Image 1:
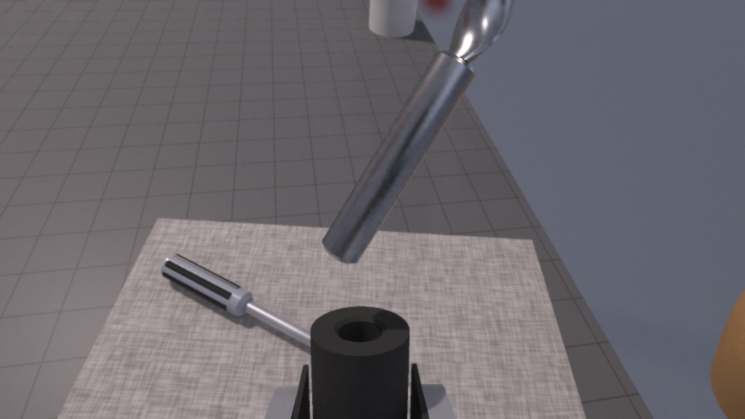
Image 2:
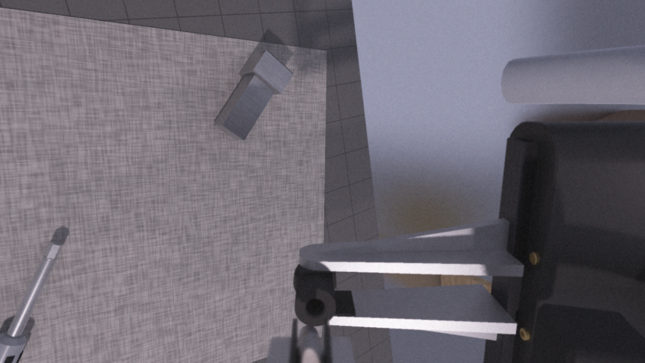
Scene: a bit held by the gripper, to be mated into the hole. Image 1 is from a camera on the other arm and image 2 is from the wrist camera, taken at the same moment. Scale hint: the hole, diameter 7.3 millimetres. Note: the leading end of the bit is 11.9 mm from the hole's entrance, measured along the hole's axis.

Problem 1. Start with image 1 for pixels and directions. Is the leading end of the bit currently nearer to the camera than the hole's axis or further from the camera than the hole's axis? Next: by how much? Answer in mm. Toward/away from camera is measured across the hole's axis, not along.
2.6 mm further
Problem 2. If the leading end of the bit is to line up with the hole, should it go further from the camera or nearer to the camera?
Nearer
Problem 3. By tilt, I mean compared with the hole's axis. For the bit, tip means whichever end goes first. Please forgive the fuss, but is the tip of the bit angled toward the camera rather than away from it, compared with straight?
No
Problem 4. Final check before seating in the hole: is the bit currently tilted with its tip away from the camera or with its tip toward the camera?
It is tilted with its tip 2° away from the camera.
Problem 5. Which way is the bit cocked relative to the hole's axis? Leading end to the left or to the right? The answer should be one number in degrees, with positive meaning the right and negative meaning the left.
-31
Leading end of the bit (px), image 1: [338, 253]
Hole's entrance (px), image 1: [360, 328]
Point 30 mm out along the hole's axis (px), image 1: [359, 143]
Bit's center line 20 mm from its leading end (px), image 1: [403, 148]
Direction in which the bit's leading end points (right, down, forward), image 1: [-0.52, 0.83, 0.20]
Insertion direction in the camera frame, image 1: [0.00, 0.97, 0.23]
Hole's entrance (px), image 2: [315, 308]
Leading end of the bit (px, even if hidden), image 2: [308, 335]
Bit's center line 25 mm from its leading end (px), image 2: [309, 341]
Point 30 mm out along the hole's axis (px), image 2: [315, 360]
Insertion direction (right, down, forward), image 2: [-0.02, -0.22, 0.98]
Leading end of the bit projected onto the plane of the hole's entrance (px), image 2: [308, 316]
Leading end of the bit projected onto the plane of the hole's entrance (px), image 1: [339, 321]
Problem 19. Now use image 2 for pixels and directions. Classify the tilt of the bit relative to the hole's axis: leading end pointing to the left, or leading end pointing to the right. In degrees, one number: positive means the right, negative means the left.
-1
